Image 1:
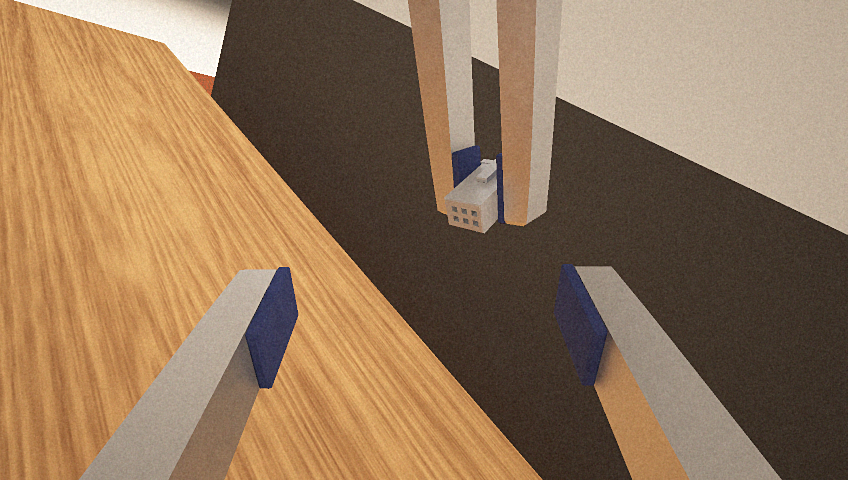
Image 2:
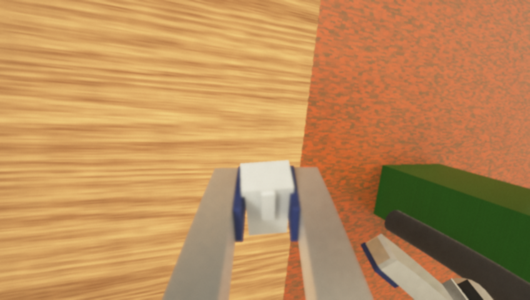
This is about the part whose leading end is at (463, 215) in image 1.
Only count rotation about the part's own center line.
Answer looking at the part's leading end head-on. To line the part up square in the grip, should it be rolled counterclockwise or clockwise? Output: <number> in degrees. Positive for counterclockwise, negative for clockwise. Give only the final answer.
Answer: 5
